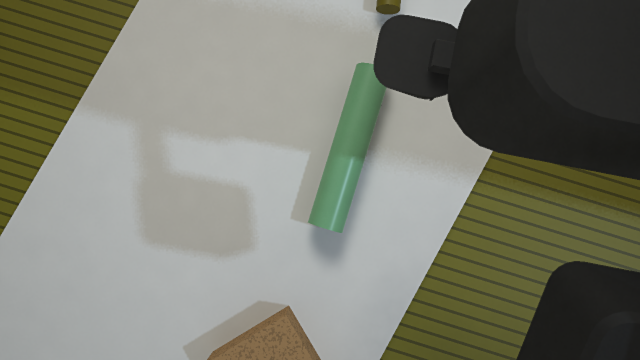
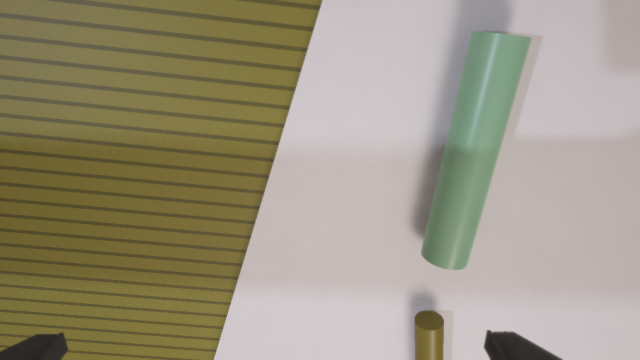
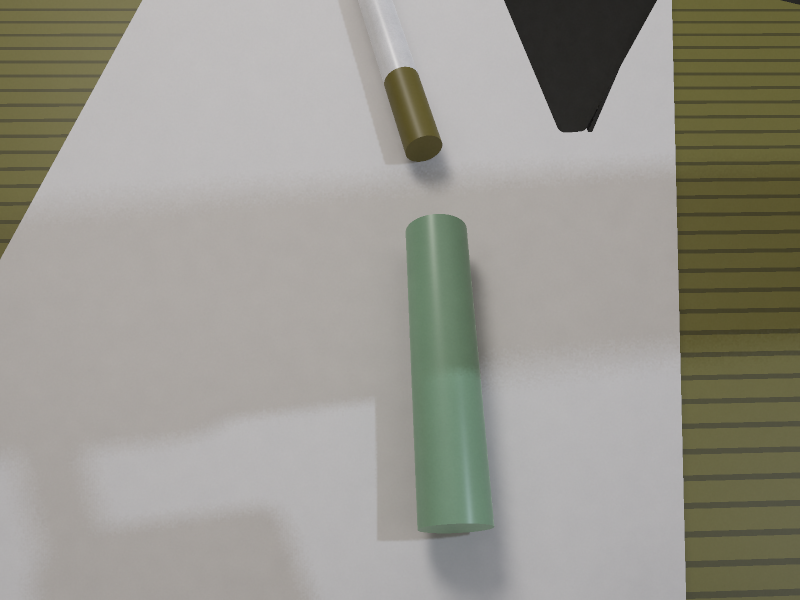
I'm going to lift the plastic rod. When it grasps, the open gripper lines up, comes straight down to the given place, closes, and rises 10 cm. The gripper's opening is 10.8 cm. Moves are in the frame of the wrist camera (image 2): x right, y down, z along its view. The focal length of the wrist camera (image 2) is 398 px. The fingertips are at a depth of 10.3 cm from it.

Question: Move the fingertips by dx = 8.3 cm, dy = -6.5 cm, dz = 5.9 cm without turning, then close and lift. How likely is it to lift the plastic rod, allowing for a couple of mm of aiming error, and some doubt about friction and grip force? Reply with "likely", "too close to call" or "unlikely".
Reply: unlikely

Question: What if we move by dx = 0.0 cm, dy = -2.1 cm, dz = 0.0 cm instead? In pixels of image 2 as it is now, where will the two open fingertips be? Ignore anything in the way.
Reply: [66, 259] and [484, 258]

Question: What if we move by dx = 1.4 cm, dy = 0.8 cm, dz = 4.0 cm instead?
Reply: [175, 319] and [476, 317]

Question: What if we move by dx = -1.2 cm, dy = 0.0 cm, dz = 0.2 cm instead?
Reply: [25, 337] and [434, 334]

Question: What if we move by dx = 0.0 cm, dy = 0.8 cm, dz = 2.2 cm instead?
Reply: [110, 339] and [456, 337]
